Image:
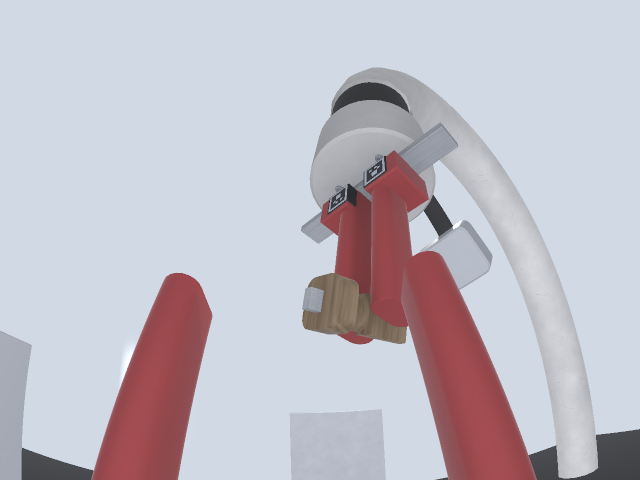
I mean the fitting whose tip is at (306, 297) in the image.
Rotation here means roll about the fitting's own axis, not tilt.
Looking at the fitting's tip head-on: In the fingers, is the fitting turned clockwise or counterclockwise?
clockwise
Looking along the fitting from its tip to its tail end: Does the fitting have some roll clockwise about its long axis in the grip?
yes
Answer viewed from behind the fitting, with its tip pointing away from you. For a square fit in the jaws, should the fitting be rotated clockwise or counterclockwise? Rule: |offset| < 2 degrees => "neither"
clockwise
